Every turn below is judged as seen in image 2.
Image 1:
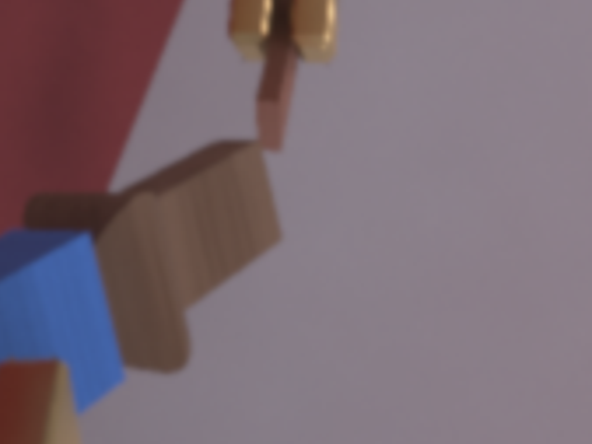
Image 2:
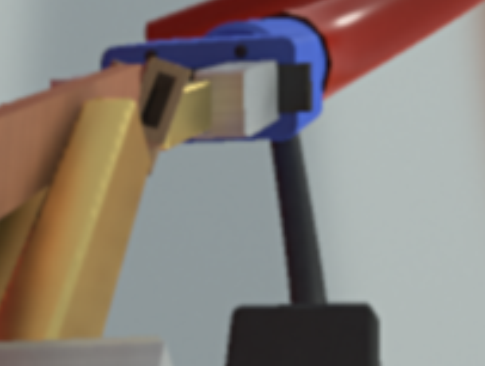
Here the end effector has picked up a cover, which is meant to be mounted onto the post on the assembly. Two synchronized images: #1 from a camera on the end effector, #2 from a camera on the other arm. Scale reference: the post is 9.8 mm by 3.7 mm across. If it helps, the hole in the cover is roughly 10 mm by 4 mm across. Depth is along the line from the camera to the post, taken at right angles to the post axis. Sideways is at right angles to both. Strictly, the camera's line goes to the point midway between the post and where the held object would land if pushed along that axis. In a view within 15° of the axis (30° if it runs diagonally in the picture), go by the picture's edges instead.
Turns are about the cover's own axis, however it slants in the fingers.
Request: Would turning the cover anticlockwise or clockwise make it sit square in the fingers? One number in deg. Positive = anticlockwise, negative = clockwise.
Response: 14.5
